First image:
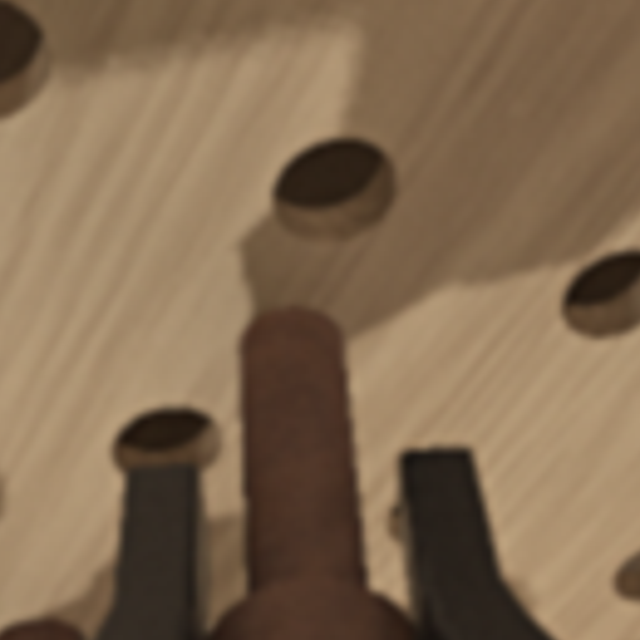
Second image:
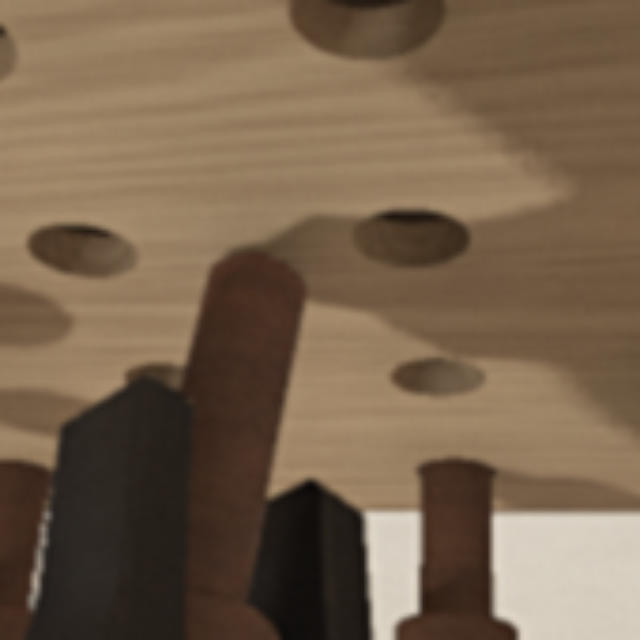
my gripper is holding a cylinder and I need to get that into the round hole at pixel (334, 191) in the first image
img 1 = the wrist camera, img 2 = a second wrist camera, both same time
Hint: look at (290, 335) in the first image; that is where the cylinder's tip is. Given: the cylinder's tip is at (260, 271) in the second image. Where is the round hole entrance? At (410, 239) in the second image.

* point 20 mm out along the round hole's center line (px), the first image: (395, 360)
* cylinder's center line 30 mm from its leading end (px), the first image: (309, 617)
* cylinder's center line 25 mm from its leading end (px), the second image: (202, 528)
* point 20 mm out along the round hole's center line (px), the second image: (406, 461)
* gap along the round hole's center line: 1 mm
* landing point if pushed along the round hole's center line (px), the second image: (261, 265)
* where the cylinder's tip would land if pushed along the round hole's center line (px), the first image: (289, 330)
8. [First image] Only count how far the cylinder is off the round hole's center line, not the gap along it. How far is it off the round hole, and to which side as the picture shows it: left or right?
7 mm to the left
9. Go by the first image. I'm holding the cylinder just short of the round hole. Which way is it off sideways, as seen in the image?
Left.
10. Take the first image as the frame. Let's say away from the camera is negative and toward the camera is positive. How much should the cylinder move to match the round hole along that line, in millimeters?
+12 mm
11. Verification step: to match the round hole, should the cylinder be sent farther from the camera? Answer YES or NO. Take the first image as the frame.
NO
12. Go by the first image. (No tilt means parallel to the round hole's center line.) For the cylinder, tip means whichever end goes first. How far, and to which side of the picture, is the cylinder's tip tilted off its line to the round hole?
9° to the right
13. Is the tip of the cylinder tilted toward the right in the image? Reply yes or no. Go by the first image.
yes
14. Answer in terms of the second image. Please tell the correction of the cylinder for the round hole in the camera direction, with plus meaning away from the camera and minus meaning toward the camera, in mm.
-6 mm
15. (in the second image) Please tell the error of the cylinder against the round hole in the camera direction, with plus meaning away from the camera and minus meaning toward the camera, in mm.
+6 mm
